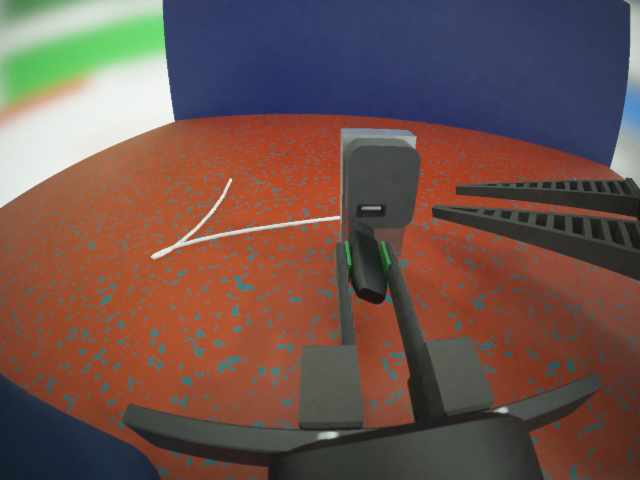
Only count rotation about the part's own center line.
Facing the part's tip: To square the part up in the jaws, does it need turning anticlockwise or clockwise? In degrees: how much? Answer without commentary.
Clockwise, 28.4°

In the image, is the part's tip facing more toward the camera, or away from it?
Away
